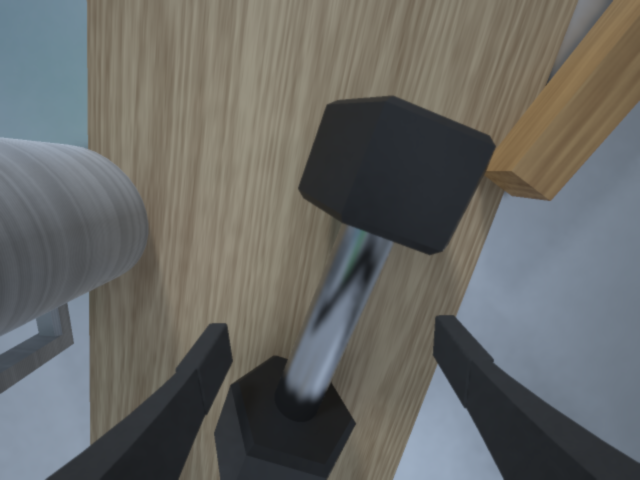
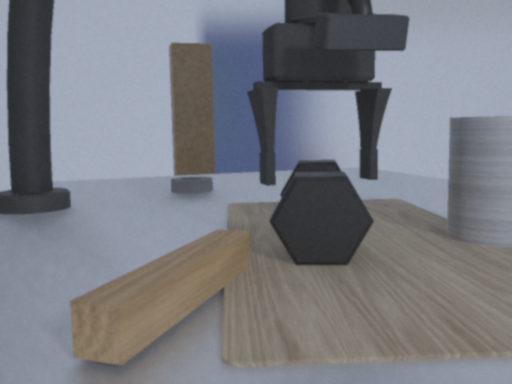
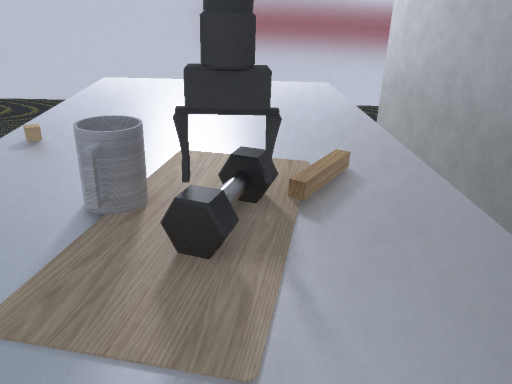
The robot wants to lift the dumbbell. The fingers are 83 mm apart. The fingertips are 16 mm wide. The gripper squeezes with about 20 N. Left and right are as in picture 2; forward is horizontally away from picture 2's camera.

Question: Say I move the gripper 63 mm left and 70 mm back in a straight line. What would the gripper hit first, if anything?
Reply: The dumbbell
